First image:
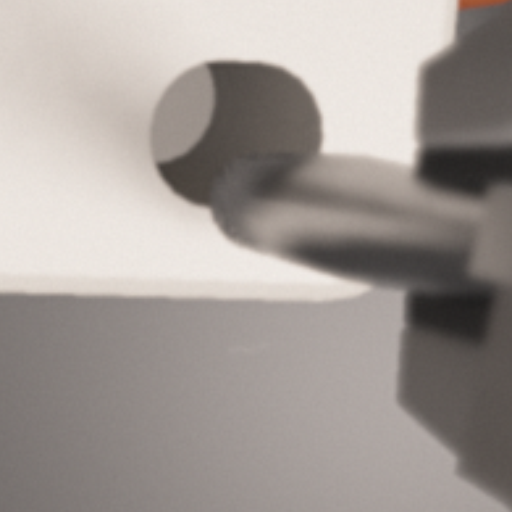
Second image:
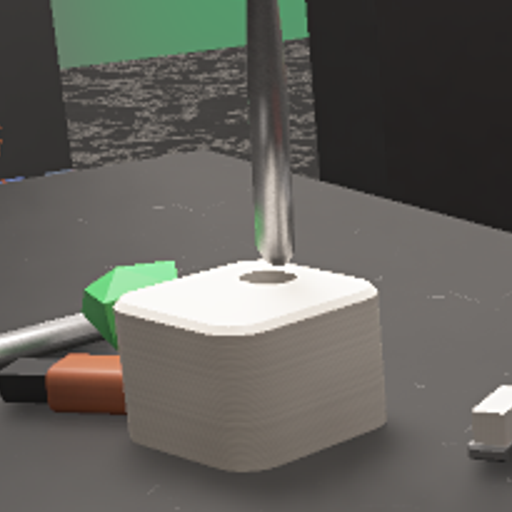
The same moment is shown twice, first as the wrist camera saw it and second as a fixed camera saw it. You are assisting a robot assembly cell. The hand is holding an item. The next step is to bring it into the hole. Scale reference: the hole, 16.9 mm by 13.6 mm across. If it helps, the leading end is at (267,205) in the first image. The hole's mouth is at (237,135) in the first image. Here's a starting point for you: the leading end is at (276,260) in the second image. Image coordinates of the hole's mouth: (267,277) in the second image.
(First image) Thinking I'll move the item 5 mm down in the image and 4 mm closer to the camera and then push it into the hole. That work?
Not yet. That move goes the wrong way. Tilt the item's tail end 3° down in the image and 12° farther from the camera, pivoting on its leading end. Twist it 9° counterclockwise, as seen from its tail end. Shift the item 5 mm up in the image and 4 mm closer to the camera. Then guide it straight in.
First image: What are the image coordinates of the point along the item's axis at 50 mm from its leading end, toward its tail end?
(370,221)
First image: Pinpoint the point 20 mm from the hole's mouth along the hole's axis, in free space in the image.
(309,163)
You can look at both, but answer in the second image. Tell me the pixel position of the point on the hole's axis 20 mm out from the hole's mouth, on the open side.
(260,205)
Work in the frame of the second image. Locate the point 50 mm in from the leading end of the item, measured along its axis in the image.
(267,89)
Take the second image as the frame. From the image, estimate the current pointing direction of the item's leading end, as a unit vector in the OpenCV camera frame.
[-0.06, 0.83, 0.56]
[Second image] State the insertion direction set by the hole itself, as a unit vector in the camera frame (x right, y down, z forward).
[0.01, 0.92, 0.38]
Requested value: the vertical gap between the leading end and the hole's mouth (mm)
3 mm
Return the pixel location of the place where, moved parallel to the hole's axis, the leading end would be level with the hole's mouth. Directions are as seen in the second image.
(277,271)
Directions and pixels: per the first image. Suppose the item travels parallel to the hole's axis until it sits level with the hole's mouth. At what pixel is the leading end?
(257,200)
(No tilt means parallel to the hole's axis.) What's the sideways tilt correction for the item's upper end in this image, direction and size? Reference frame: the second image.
Left, 2°
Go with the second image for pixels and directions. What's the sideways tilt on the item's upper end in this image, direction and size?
Right, 2°
